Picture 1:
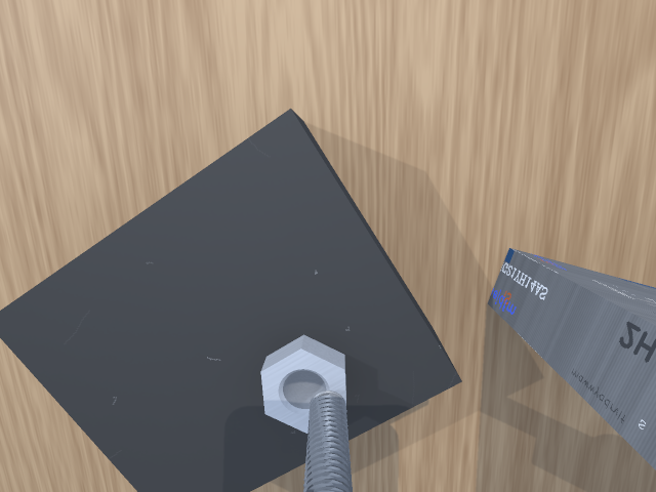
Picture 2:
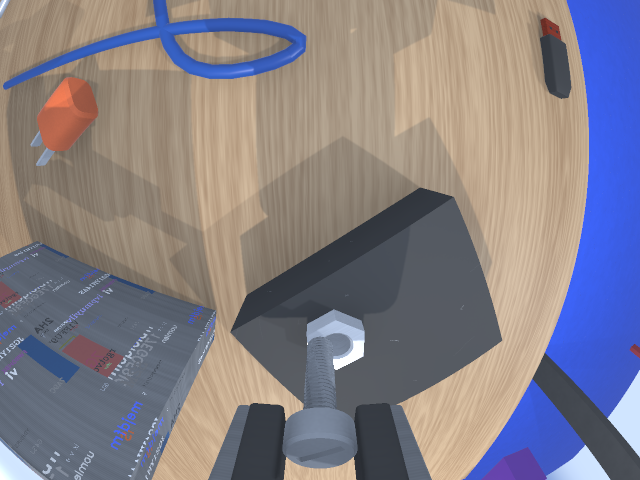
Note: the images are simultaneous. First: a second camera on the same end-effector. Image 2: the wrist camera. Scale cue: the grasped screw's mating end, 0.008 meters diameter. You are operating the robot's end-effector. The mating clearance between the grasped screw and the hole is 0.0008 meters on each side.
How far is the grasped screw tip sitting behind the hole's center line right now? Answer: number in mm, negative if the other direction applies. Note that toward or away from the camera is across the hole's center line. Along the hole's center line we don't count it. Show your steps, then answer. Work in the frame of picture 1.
Picture 1: leading end at (327, 405), hole at (304, 392)
Picture 2: leading end at (320, 346), hole at (336, 346)
Let g be the gap along the axis, d the offset away from picture 1's camera, and s the offset to the right in picture 1
s ≈ 5.4 mm
In picture 1 it looks 1.8 mm out along the axis: 0.58 g + 0.82 d - 0.04 s = 1.8
In picture 2 it looks -0.8 mm out along the axis: 0.63 g - 0.75 d - 0.17 s = -0.8
Solving: g = 1.7 mm, d = 1.3 mm
Answer: 1.3

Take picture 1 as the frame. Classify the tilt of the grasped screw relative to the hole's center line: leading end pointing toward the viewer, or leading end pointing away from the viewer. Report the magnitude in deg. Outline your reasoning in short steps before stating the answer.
If it were straight, the grasped screw would be seen about 37° from end-on
It's seen about 38° from end-on
Its rear end leans 38 - 37 = 1° away from the viewer, so its leading end points toward the viewer
Answer: 1 degree toward

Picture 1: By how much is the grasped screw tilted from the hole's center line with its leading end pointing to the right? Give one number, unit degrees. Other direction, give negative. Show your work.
Leading end at (327, 405)
10 mm back along its center line: (327, 441)
If it were straight, that would be at (326, 439)
The difference has a component of 1.8 px to the right
At about 5.34 px/mm, that's 1.8 / 5.34 = 0.3 mm
Its rear end leans asin(0.3 / 10) = 2° that way, so its leading end points to the left
Answer: -2

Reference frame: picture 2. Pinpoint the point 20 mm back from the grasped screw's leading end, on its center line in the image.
(320, 392)

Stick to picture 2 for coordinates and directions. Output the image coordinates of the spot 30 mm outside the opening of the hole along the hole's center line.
(346, 422)

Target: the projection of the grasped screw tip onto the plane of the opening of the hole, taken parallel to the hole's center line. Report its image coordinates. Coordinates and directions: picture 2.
(319, 342)

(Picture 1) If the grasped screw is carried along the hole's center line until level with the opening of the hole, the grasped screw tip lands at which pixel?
(328, 400)
